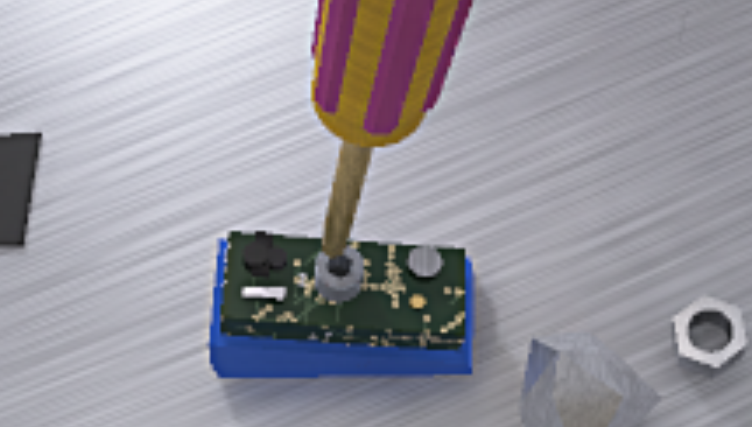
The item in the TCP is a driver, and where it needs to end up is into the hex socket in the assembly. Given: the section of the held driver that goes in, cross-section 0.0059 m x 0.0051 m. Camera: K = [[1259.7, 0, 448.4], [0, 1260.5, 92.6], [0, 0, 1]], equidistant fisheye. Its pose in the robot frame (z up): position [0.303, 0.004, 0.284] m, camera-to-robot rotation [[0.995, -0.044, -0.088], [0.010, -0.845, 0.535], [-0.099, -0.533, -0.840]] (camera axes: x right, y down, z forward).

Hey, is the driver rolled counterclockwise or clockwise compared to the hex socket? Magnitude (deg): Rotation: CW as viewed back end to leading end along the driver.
Can't tell exactly from this view: probably between 28° clockwise and 6° counterclockwise. A closer look or another angle would help.

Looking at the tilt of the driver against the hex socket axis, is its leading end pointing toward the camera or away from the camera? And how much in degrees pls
away, 5°

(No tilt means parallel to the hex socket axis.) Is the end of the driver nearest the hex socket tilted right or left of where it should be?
left

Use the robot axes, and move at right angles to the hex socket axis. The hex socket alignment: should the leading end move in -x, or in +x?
+x

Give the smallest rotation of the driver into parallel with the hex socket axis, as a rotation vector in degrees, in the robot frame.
[-5, -2, 1]

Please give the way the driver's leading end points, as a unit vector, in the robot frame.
[-0.26, 0.09, -0.96]

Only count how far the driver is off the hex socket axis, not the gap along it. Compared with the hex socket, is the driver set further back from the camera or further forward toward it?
Further back

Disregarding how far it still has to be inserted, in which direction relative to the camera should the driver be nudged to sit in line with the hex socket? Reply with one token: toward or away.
toward

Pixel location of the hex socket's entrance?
[340, 265]

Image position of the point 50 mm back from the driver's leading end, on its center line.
[355, 154]

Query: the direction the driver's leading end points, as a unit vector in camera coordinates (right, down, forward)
[-0.17, 0.45, 0.88]

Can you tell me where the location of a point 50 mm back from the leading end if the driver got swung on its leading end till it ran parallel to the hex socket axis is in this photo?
[348, 133]

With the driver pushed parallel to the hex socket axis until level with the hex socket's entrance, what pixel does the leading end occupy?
[332, 253]

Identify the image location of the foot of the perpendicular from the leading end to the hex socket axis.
[341, 259]
